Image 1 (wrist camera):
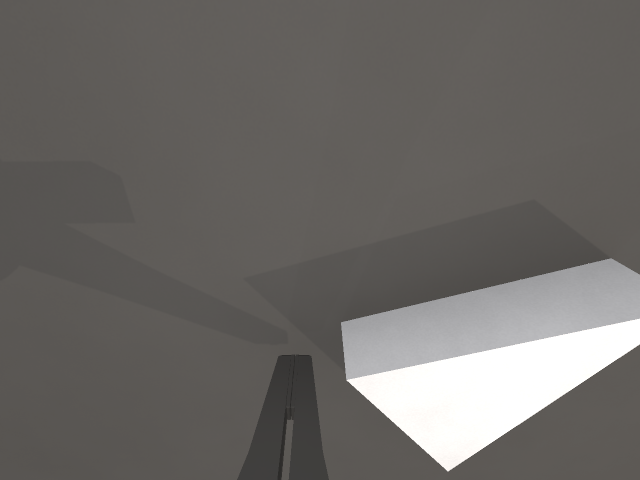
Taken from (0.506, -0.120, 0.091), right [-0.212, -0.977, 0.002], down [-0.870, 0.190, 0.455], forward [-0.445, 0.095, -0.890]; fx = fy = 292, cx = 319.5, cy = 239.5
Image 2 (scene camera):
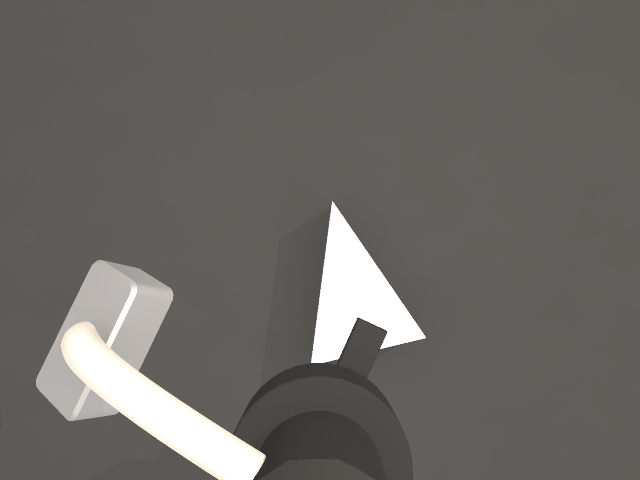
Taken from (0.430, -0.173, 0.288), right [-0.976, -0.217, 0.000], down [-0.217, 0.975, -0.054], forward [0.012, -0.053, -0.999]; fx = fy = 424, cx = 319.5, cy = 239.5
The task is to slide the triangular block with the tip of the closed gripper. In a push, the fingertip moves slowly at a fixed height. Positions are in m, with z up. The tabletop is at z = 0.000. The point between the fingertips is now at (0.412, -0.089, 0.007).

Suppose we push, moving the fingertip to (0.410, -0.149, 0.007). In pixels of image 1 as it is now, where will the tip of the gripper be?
(443, 340)

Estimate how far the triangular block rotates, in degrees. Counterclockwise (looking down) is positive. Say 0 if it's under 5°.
-22
